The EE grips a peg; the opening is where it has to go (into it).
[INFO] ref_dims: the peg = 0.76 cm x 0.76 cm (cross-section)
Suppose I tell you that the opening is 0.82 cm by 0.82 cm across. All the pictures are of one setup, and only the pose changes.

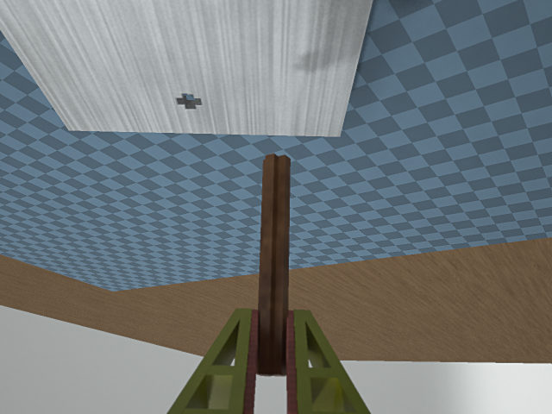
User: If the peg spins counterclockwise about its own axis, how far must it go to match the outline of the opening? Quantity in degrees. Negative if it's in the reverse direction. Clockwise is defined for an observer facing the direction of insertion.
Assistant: -32
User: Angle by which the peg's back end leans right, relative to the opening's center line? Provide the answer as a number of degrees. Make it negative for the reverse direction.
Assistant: 1
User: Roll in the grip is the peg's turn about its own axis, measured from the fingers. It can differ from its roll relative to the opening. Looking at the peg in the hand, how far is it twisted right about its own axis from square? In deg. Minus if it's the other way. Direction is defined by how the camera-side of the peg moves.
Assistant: -32
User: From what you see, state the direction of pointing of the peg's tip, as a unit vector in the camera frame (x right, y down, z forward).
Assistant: [0.02, -0.95, 0.30]

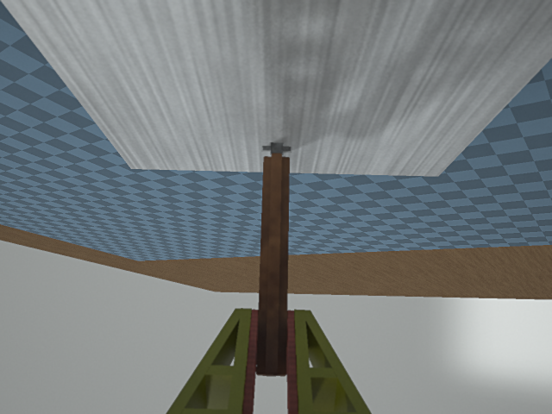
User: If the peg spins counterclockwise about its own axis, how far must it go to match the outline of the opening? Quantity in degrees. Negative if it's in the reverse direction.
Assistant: 0
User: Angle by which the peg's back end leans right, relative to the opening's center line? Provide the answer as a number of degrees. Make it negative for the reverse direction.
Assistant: 0
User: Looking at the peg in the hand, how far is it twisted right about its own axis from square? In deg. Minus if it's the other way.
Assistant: 0
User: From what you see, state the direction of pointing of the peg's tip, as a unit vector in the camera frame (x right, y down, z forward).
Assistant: [0.02, -0.95, 0.30]

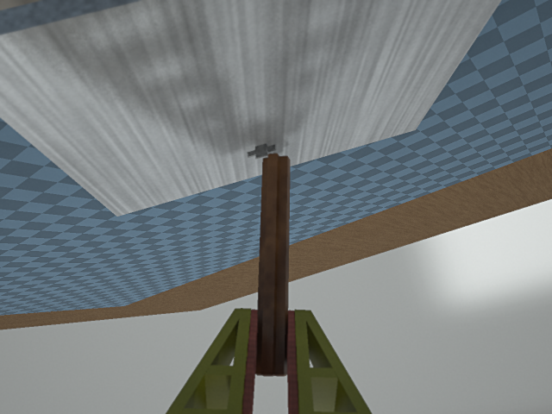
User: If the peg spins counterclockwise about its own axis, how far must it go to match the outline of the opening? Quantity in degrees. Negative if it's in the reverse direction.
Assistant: -17
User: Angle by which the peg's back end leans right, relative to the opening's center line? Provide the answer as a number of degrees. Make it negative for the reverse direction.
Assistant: -19
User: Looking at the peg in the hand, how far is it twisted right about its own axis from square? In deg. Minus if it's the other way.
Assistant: -17
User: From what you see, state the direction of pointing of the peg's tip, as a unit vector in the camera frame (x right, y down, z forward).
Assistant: [0.02, -0.95, 0.30]

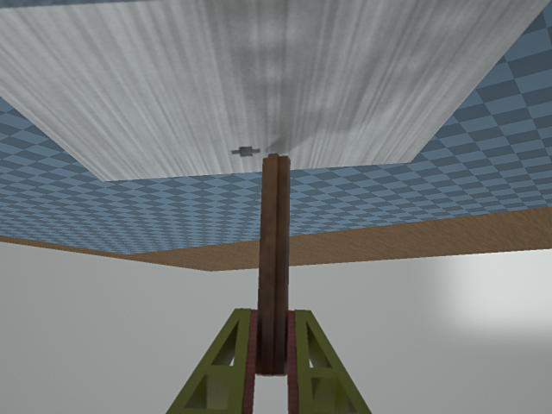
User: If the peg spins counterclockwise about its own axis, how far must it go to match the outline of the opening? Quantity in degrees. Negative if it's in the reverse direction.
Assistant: -18
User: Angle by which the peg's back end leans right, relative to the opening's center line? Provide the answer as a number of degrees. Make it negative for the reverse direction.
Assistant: -5
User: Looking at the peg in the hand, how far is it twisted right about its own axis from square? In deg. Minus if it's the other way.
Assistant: -18
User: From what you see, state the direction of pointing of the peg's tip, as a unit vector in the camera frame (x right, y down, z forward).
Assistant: [0.02, -0.95, 0.30]
